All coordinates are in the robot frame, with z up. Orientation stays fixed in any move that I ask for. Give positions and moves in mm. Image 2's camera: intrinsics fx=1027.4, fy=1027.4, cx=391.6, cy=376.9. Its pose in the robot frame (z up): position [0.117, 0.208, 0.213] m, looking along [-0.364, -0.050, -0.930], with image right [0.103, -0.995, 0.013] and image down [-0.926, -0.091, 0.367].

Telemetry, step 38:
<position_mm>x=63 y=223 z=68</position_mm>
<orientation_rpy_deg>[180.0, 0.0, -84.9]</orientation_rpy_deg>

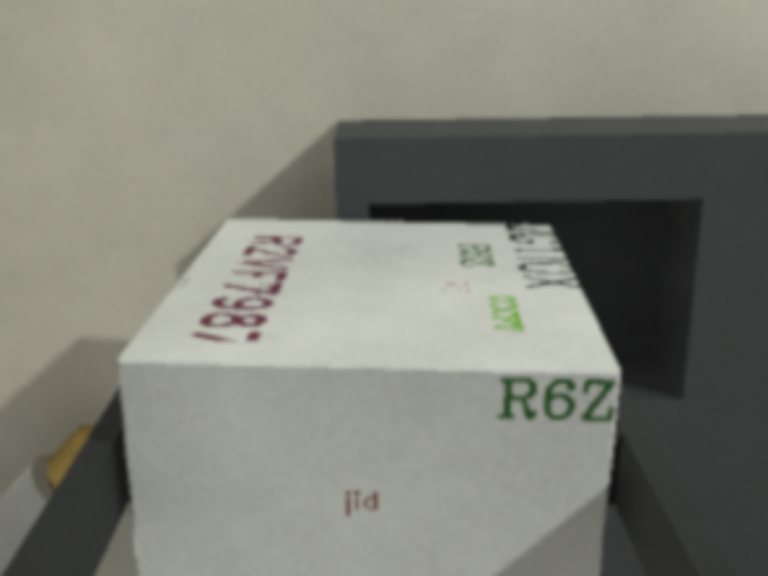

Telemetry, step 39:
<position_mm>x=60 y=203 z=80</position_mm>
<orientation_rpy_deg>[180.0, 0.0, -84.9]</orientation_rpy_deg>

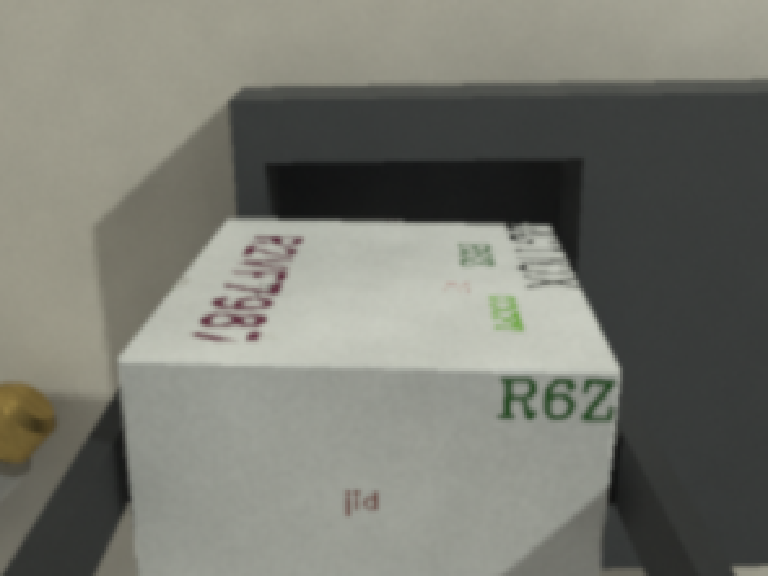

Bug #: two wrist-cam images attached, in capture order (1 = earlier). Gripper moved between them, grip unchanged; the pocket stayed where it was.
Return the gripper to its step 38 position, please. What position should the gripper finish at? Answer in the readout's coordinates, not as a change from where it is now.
x=63 y=223 z=68
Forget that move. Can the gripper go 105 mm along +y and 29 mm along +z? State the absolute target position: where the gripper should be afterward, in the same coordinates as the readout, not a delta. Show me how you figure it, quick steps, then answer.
Now at x=60 y=203 z=80
Move by x=0 y=105 z=29
x: 60 + 0 = 60
y: 203 + 105 = 308
z: 80 + 29 = 109
=> x=60 y=308 z=109
